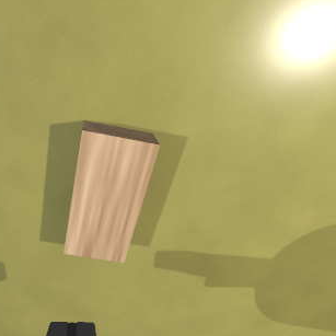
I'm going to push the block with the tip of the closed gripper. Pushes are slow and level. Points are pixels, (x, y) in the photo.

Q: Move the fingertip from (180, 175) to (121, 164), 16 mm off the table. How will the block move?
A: It slides, and turns counterclockwise by about 35° (seen from above).
